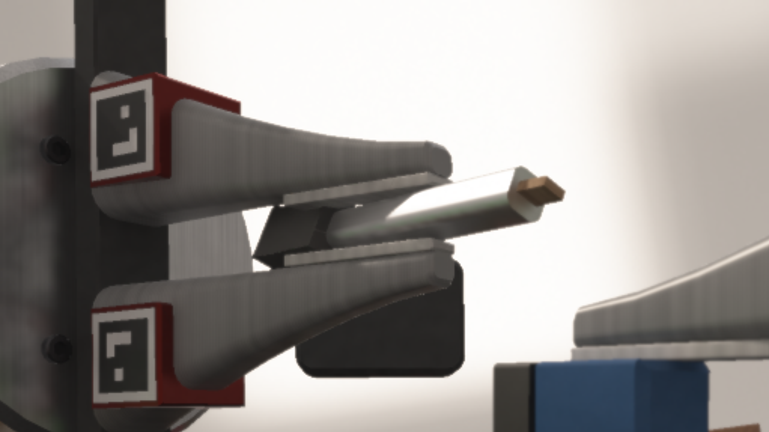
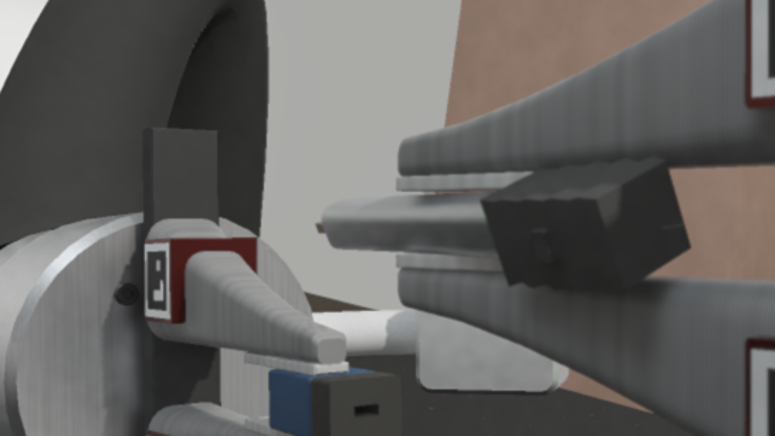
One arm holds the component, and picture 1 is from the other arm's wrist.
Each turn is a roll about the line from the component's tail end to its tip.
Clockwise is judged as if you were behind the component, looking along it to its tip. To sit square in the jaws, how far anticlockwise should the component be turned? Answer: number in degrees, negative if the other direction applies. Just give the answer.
-23
